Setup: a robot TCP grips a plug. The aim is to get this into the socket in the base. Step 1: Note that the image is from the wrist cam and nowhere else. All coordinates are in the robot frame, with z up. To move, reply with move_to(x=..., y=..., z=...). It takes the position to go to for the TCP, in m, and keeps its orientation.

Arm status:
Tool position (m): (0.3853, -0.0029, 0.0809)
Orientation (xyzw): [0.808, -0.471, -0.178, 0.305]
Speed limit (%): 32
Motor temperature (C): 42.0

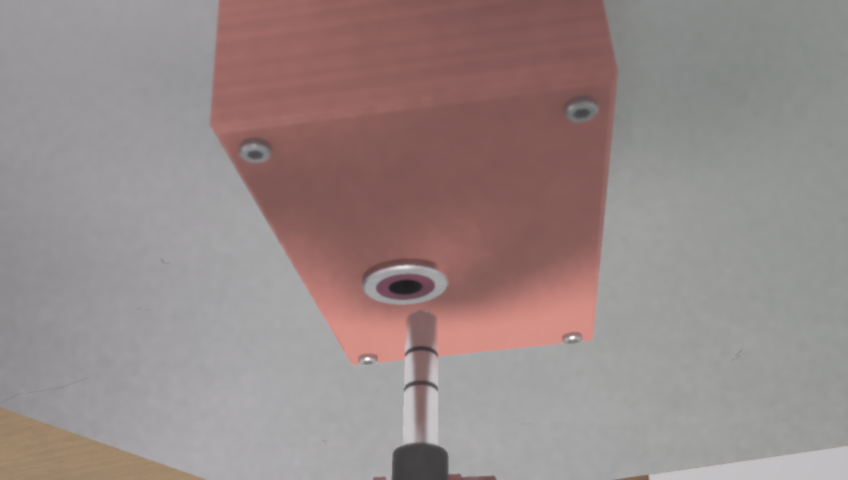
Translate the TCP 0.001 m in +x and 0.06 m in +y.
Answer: move_to(x=0.3863, y=0.0571, z=0.0809)
